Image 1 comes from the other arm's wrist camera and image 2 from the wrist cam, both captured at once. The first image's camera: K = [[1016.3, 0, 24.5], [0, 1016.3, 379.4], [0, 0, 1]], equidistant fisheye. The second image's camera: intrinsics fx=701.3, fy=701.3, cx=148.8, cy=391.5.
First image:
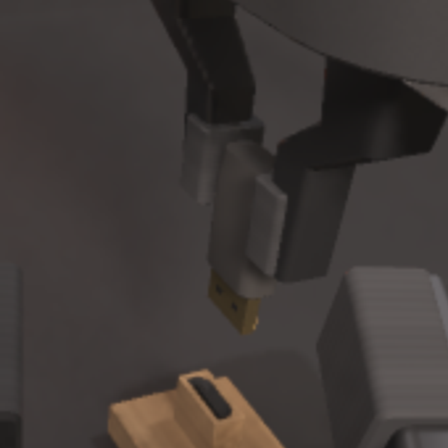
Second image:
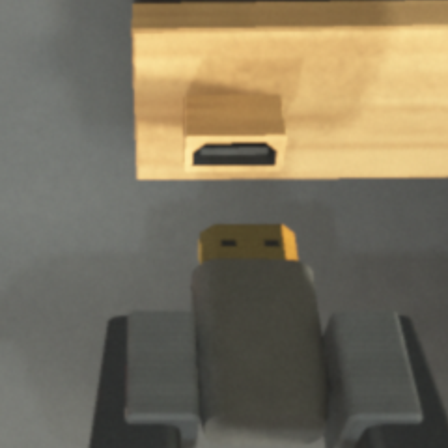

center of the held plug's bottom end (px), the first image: (233, 314)
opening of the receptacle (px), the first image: (211, 396)
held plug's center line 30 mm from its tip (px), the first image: (255, 178)
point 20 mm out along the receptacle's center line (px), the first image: (224, 319)
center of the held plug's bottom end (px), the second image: (246, 234)
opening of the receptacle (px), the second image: (234, 154)
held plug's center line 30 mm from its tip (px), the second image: (261, 402)
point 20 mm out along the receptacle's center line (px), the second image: (242, 239)
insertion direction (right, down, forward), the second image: [0.01, -0.84, 0.55]
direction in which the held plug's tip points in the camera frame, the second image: [0.01, -0.83, 0.56]
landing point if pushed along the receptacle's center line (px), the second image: (237, 144)
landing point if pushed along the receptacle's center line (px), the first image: (220, 395)
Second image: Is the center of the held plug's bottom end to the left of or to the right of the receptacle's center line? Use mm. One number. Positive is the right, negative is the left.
1
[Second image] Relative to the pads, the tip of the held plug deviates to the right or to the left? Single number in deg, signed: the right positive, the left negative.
1
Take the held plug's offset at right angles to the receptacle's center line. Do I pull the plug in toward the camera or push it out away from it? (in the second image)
Push it out away from the camera, 2 mm.
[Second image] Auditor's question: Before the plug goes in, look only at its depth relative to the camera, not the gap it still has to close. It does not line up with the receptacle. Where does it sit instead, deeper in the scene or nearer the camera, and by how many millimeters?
Nearer the camera, 2 mm
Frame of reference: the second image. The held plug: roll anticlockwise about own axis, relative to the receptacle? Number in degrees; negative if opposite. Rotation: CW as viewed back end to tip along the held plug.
-1
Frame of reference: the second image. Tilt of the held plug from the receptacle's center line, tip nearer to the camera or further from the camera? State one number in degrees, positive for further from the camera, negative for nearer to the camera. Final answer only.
1
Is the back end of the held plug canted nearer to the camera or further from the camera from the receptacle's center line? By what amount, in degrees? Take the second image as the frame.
nearer, 1°
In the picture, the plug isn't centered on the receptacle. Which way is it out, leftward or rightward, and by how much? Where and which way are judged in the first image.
Rightward, 2 mm
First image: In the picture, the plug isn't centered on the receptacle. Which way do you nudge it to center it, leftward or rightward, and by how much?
Leftward, 2 mm
